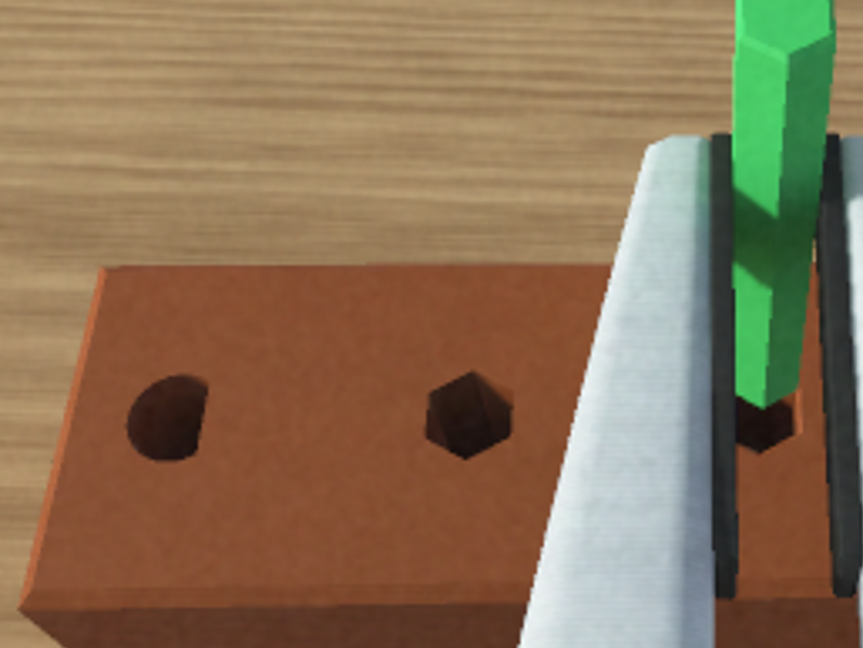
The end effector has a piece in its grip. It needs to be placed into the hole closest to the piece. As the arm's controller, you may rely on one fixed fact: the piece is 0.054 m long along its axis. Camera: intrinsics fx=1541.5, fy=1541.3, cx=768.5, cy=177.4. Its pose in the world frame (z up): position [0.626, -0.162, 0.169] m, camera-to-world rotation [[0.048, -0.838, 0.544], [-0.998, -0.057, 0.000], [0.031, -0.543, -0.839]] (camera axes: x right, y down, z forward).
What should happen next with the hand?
It's lined up and straight, so guide it straight in.
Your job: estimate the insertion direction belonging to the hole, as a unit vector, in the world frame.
[0.00, 0.00, -1.00]
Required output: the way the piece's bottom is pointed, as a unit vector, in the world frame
[0.00, 0.00, -1.00]
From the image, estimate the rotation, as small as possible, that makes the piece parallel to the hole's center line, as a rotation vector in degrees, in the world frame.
[0, 0, 0]
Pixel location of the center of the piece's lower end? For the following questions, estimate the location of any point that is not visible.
(762, 373)
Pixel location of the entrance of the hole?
(759, 411)
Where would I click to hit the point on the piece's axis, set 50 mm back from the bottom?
(783, 47)
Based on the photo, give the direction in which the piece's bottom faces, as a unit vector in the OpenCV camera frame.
[-0.03, 0.54, 0.84]
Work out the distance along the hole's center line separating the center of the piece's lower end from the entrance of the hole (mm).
8.6 mm
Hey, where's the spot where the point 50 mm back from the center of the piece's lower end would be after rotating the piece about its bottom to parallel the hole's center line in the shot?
(782, 48)
